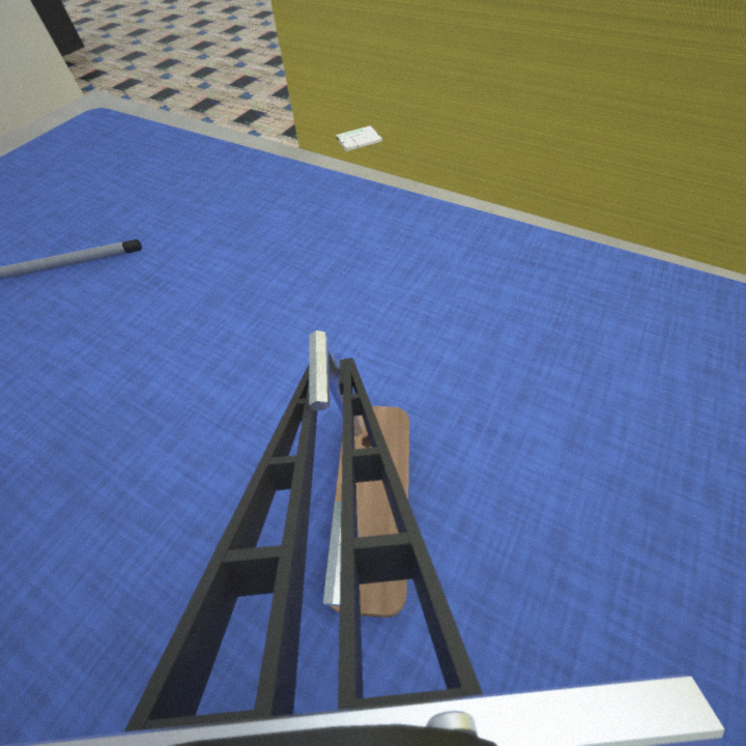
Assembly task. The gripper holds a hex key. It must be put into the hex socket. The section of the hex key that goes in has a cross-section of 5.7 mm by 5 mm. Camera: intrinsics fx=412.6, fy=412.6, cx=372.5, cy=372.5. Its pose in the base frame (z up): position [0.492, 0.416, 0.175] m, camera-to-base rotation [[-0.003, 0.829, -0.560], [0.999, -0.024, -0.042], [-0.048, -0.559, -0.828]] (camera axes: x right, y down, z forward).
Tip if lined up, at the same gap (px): [366, 430]
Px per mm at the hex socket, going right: 2.3
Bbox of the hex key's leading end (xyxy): [351, 425, 363, 437]
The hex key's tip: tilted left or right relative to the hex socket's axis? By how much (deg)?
Right, 6°
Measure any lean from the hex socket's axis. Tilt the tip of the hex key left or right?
Left
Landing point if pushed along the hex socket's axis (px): [358, 441]
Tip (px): [357, 431]
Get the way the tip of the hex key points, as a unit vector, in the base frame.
[-0.01, 0.11, -0.99]
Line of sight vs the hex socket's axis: 25°
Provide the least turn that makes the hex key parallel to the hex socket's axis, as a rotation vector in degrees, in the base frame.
[-6, -1, 0]
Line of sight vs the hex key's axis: 28°
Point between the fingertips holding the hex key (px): [332, 365]
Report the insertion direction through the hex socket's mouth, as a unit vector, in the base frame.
[0.00, 0.00, -1.00]
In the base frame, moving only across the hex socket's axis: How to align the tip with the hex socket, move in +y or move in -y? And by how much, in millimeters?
+y, 4 mm
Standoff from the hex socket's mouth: 10 mm
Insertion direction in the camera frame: [0.05, 0.56, 0.83]
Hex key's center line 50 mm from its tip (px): [327, 363]
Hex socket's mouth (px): [367, 440]
